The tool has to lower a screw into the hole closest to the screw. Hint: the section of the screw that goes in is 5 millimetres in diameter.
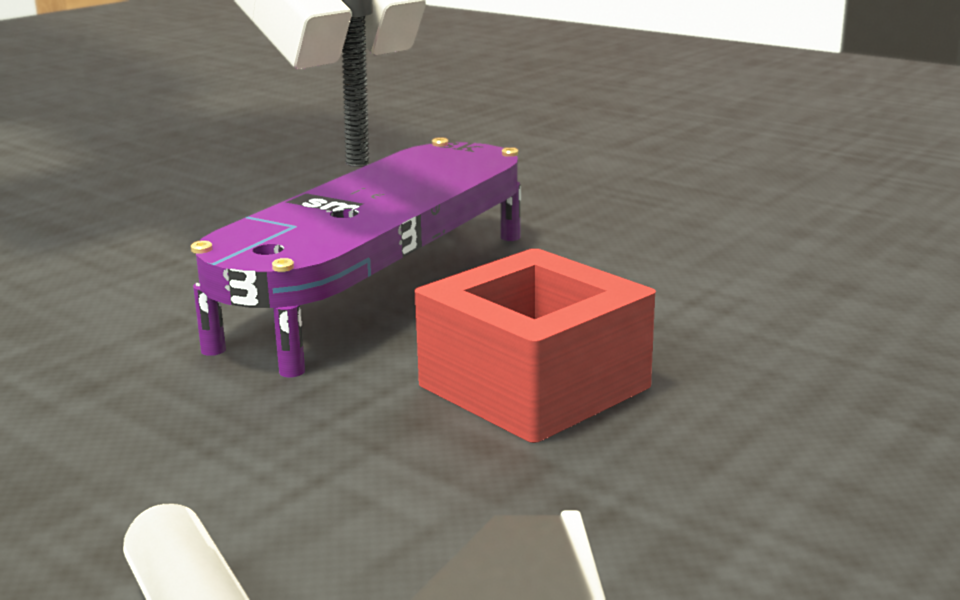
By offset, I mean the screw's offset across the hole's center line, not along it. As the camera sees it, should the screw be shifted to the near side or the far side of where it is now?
the far side

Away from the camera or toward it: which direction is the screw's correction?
Away from the camera.

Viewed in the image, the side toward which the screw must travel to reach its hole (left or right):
Left

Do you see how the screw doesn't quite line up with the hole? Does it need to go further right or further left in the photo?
It needs to go further left.

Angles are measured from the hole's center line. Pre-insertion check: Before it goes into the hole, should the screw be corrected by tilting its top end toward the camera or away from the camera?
Its top end should be tilted 5° away from the camera.

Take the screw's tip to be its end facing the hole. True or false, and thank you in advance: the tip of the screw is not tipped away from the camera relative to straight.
False

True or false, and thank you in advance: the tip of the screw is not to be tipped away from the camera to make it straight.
True
